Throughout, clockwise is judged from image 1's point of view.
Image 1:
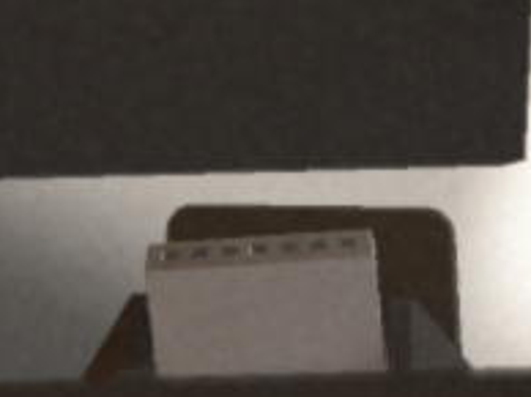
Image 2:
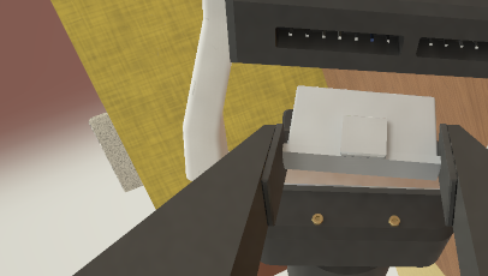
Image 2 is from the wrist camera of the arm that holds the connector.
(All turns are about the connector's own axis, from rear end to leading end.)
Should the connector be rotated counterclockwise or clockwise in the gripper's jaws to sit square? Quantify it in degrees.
Clockwise, 5°
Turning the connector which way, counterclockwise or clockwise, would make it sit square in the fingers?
Clockwise
